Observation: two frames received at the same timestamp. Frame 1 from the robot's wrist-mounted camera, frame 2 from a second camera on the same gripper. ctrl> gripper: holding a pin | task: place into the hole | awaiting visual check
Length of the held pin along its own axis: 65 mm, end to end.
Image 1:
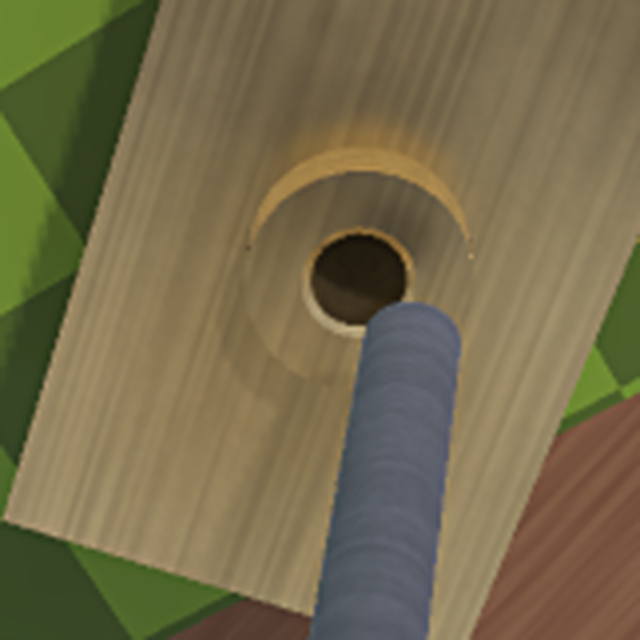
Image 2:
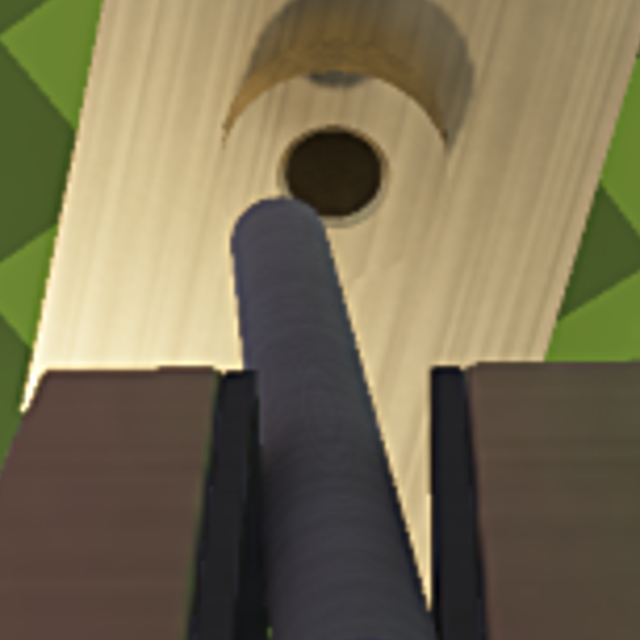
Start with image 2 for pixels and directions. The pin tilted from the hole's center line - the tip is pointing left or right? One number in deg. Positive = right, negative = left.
-4

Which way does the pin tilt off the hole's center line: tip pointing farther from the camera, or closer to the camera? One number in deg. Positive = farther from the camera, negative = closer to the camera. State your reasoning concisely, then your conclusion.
If it were straight, the pin would be seen about 25° from end-on
It's seen about 13° from end-on
Its back end leans 25 - 13 = 12° closer to the camera, so its tip points farther from the camera
Final answer: 12
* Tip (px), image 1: (411, 344)
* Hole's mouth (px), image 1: (358, 282)
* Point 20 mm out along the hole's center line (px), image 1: (361, 399)
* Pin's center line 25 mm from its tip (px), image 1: (372, 607)
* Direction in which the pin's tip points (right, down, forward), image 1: [0.18, -0.60, 0.78]
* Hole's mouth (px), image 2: (333, 177)
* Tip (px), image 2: (279, 243)
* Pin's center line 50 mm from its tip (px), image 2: (336, 550)
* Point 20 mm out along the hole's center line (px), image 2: (328, 326)
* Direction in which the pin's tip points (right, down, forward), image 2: [0.02, -0.25, 0.97]
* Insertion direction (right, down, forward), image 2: [0.09, -0.44, 0.89]
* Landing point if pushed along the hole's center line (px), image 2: (284, 175)
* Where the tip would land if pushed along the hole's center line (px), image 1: (407, 290)

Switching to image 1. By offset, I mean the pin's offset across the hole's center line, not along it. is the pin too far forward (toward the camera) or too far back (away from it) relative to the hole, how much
too far back, 0.7 mm
